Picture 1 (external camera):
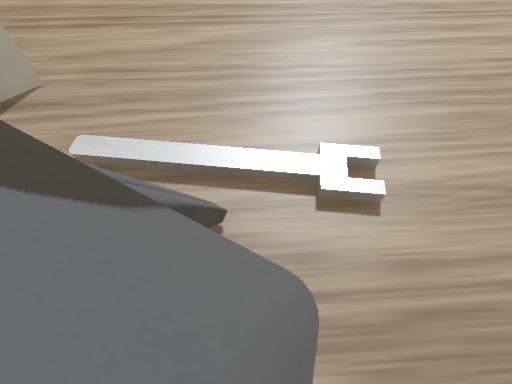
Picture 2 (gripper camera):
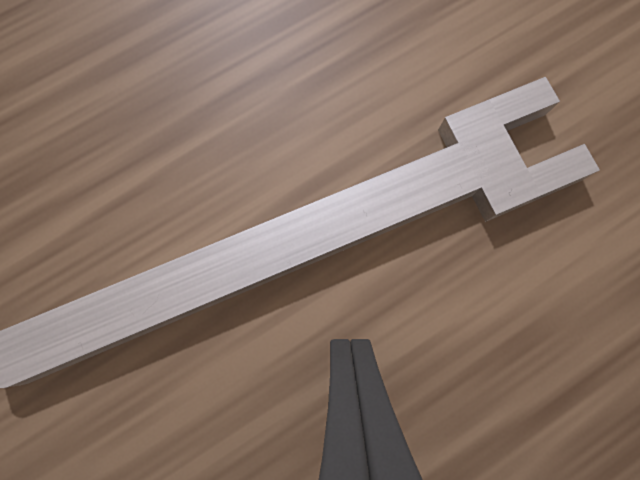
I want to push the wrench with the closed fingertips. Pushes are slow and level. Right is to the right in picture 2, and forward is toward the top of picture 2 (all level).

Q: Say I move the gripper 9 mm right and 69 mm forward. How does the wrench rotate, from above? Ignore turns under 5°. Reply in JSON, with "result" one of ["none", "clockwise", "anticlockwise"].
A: {"result": "anticlockwise"}

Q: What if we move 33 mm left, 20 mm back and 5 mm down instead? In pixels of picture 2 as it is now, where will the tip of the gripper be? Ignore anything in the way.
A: [243, 414]
